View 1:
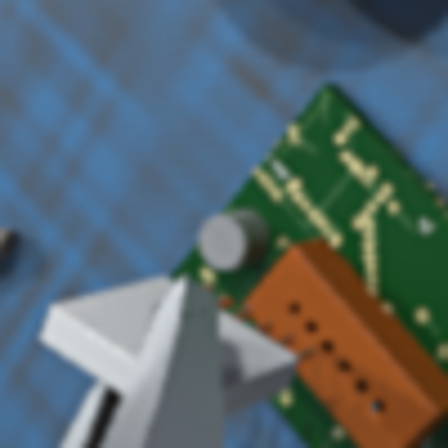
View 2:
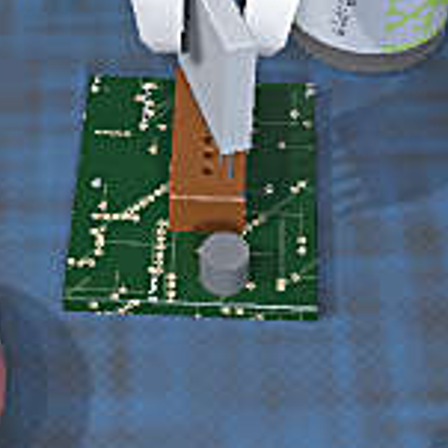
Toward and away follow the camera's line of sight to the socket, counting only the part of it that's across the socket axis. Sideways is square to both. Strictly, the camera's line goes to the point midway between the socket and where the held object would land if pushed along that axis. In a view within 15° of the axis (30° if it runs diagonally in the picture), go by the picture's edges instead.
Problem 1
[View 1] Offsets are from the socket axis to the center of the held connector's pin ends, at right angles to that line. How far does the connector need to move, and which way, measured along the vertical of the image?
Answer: 8.1 mm toward the bottom
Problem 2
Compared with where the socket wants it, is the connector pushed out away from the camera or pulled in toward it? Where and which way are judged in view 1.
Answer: Pushed out
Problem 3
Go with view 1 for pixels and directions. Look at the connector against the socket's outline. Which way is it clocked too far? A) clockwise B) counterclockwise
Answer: B
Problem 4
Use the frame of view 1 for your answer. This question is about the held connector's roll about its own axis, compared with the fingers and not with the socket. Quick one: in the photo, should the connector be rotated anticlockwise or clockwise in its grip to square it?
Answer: It should be rotated clockwise in its grip.
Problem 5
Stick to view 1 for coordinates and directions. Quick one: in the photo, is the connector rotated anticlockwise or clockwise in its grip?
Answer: It's rotated anticlockwise in its grip.
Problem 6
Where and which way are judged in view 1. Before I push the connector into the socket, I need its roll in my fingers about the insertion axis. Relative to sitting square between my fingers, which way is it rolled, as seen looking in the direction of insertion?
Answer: Counterclockwise
